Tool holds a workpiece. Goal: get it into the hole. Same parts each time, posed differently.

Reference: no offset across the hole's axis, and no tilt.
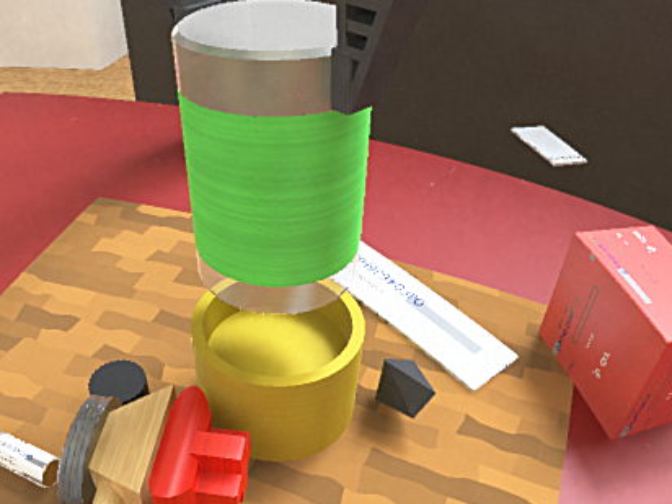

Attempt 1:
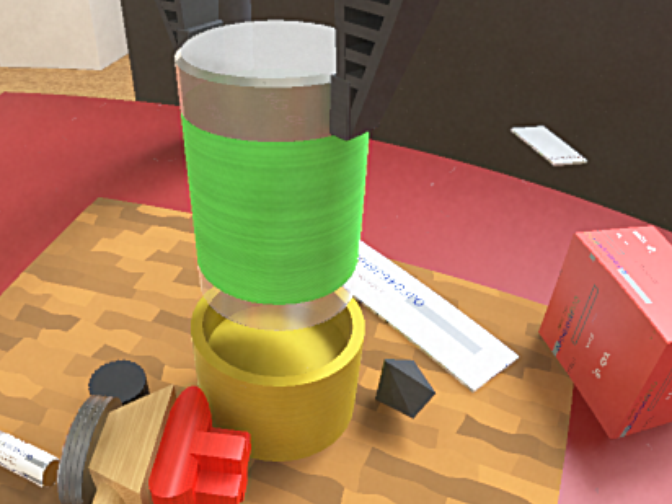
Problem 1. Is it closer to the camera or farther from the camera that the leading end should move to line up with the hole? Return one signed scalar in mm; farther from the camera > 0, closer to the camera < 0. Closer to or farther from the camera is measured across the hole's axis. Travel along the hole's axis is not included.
0
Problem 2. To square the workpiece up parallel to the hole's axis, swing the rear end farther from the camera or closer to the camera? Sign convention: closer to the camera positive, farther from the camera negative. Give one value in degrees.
0
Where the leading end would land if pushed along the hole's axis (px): [277, 320]

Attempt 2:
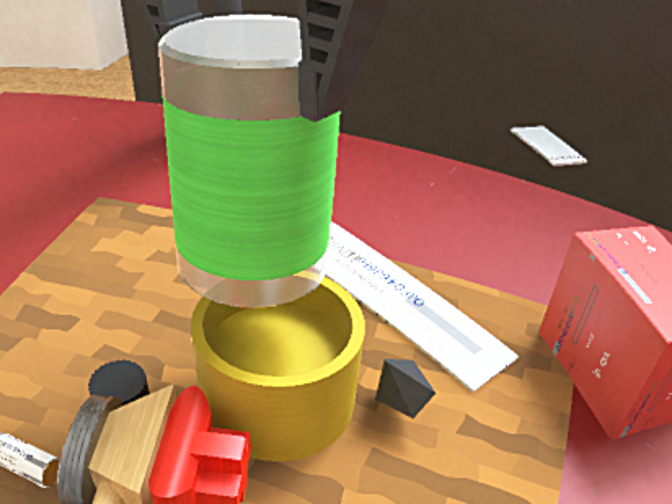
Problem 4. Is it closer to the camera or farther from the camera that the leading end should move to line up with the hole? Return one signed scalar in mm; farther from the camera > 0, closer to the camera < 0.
-14
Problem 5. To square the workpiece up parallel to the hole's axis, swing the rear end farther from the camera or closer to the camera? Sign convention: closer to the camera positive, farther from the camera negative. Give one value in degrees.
2
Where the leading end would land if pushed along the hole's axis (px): [253, 299]

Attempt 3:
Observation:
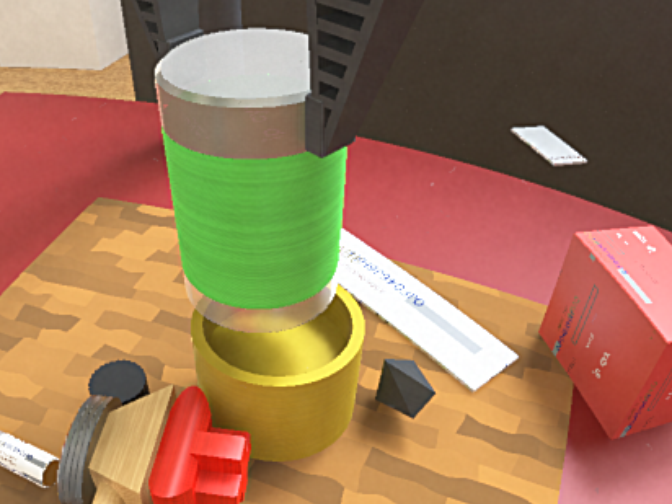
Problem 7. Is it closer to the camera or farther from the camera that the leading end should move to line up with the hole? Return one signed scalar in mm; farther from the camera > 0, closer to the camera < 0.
-6
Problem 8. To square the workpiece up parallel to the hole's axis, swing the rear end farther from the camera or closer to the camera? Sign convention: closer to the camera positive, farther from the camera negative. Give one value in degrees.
-3
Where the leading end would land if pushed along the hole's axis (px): [261, 312]

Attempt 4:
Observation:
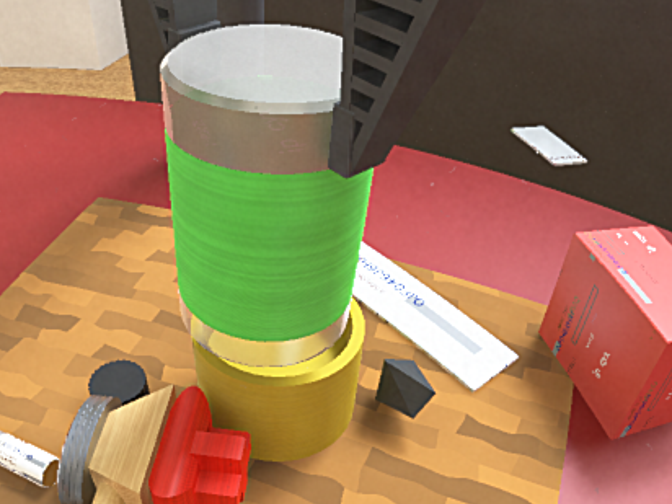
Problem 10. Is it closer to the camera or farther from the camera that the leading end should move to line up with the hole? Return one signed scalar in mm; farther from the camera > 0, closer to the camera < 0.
21
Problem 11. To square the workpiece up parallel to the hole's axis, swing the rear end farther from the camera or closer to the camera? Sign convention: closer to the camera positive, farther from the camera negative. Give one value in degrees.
-3
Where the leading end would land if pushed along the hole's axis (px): [265, 357]

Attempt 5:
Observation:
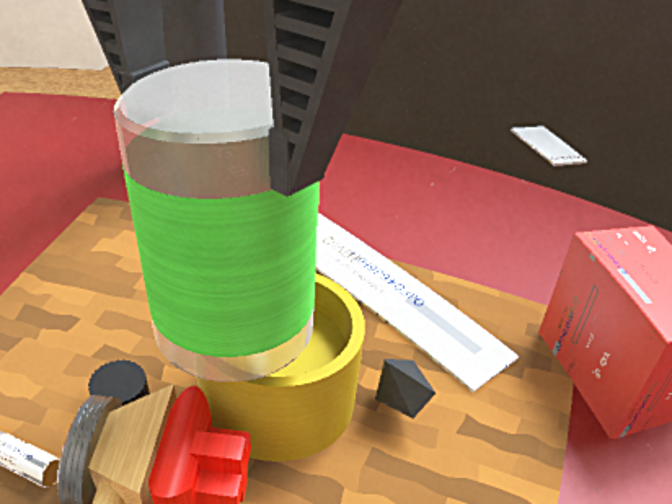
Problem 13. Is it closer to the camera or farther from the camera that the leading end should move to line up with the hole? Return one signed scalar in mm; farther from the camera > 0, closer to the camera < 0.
16
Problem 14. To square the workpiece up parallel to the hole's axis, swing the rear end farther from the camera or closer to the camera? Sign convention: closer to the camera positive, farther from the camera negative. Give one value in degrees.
0
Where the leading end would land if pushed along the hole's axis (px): [234, 349]
